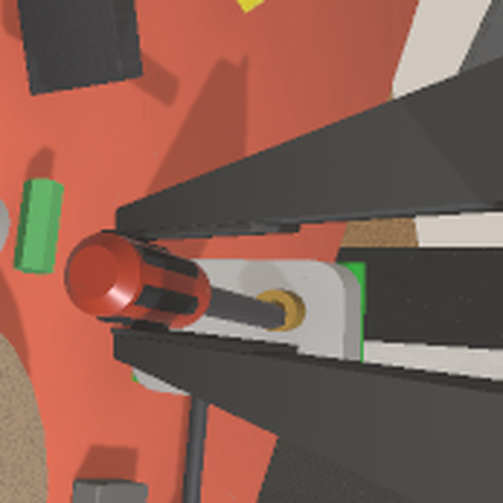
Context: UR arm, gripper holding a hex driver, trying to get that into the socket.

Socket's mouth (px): (273, 310)
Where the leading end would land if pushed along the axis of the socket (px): (300, 316)
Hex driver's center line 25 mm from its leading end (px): (243, 309)
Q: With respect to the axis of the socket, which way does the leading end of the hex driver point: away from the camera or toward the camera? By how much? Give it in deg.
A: Away, 0.8 degrees
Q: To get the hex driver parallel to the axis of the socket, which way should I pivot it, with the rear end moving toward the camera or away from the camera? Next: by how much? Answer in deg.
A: Away, 0.8 degrees
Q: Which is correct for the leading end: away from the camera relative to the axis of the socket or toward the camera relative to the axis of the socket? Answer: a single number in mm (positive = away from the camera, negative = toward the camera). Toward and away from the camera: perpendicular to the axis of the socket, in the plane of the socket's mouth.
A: -8.0
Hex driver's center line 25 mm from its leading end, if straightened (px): (242, 318)
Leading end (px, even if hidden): (274, 317)
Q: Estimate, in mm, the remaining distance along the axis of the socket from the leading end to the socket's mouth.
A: Can't tell exactly at this size: about 11 to 40 mm. A closer look would settle it.
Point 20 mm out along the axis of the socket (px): (251, 310)
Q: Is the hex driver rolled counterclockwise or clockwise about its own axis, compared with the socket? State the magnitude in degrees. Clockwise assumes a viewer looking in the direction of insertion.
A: Hard to tell from this view: probably between 25.0 degrees clockwise and 4.0 degrees counterclockwise. A closer look or another angle would help.
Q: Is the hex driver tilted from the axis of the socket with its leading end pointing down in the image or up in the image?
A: Down
